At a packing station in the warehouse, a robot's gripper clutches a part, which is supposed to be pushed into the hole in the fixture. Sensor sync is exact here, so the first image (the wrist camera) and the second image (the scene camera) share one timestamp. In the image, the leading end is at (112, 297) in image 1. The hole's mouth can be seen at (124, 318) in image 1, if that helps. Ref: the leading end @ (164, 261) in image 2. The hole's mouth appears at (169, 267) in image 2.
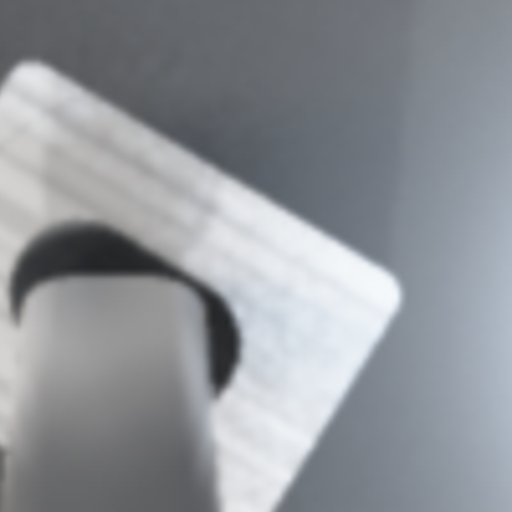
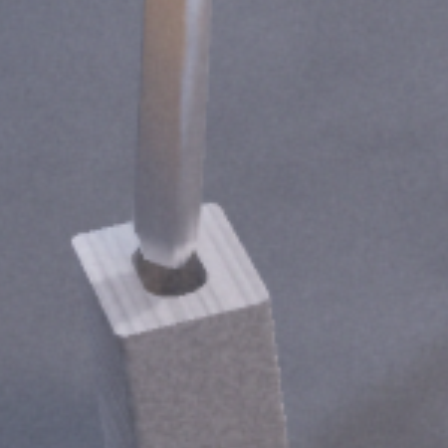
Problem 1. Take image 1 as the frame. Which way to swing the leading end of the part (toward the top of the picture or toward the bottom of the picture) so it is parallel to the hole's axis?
Down
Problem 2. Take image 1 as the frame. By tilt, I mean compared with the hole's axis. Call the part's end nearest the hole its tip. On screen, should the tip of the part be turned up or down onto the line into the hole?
down
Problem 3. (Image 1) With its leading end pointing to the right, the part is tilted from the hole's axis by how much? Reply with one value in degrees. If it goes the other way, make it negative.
-3
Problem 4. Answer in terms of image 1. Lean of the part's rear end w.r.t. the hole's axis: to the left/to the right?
Right
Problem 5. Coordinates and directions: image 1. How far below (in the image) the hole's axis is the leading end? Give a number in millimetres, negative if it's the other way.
-1.1
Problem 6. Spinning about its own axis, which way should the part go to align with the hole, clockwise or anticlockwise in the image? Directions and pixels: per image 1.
It should go clockwise.
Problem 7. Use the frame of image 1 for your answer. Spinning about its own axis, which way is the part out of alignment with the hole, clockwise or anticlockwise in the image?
It's out anticlockwise.
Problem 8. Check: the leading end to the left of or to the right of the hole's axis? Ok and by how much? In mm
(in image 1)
Left, 0.6 mm
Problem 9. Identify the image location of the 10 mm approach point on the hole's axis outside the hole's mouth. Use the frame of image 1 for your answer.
(113, 314)
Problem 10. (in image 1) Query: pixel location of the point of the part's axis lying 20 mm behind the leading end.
(112, 408)
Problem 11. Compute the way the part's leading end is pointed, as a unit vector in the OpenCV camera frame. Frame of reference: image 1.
[0.00, -0.31, 0.95]
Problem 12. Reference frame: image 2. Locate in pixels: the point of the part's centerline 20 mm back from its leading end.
(172, 104)
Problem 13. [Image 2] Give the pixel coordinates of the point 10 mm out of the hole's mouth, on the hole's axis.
(159, 198)
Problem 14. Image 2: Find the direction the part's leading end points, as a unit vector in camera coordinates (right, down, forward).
[-0.08, 0.96, 0.27]
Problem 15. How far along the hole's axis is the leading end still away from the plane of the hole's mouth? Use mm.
1.7 mm
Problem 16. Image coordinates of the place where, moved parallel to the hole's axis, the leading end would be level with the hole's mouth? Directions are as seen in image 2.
(166, 273)
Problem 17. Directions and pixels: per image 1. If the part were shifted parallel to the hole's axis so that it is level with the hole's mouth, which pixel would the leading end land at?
(114, 298)
